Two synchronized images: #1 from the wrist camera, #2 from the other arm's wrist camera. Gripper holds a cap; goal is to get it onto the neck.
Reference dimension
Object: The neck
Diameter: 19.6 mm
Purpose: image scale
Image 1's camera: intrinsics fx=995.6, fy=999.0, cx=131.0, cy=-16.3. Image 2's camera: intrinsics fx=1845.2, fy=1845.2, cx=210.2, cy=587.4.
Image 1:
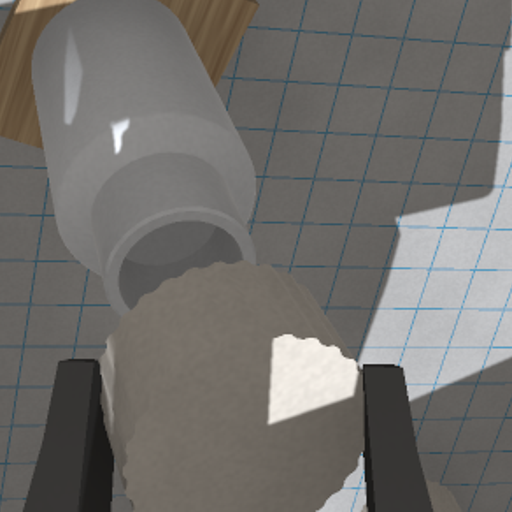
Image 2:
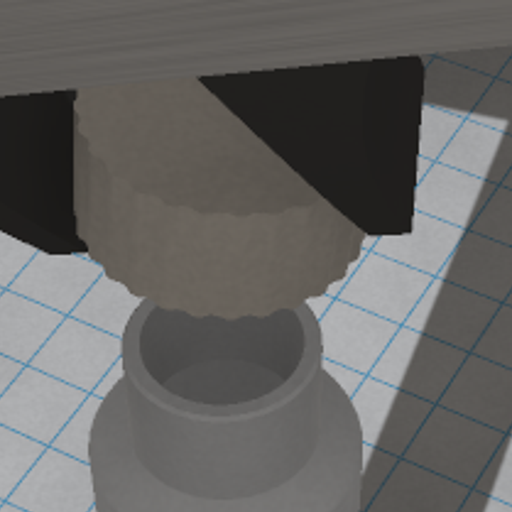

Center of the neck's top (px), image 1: (181, 274)
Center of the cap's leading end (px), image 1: (213, 363)
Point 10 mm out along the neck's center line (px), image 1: (200, 330)
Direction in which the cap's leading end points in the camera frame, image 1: [-0.25, -0.34, 0.91]
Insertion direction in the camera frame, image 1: [-0.17, -0.39, 0.91]
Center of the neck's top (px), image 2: (221, 341)
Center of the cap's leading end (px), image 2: (220, 211)
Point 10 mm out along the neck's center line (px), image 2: (219, 268)
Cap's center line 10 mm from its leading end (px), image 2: (228, 124)
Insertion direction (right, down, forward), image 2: [0.03, 0.56, 0.83]
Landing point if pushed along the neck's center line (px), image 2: (224, 333)
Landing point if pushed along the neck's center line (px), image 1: (181, 267)

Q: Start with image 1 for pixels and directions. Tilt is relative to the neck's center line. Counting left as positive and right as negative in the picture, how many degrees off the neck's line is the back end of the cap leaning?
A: -5°

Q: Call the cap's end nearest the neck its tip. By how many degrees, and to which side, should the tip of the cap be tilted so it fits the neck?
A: 5° to the right

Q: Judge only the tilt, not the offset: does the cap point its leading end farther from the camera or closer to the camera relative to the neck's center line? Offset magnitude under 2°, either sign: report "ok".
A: ok

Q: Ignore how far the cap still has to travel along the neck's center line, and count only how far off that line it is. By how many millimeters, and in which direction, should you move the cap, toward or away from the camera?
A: 1.0 mm away from the camera

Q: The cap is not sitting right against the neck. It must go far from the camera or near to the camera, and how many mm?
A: Far from the camera, by 1.0 mm.

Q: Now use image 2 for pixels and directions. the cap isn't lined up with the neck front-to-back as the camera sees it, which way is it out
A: back, away from the camera

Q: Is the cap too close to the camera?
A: No.
